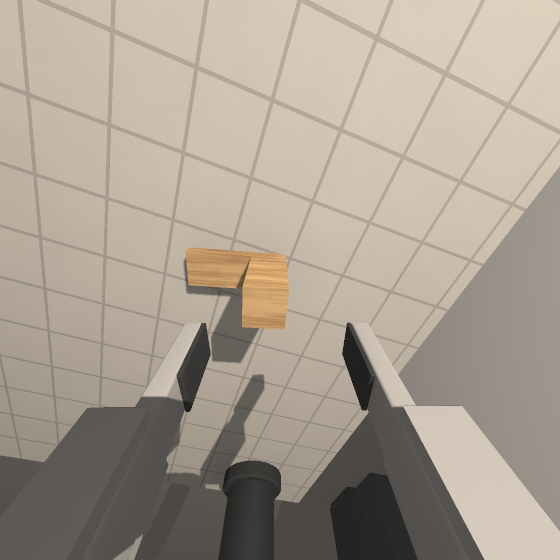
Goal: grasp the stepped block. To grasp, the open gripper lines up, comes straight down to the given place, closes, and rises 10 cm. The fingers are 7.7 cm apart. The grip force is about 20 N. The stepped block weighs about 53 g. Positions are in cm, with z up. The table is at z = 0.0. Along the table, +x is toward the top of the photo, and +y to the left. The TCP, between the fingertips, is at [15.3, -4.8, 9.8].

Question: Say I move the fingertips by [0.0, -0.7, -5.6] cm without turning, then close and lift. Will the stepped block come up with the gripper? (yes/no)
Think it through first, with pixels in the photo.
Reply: Open fingertips: [235, 292] and [334, 292]
Their height above the table: 4.3 cm
Way in: clear.
The fingers overlap it by 2.6 cm from their tips.
Width at the pads: 2.9 cm
Once gripped, the pads press on it head-on.
Weight: about 53 g
Center of mass: [254, 281], 1.0 cm horizontally from the middle of where it's gripped
The pads can hold that.
Answer: yes
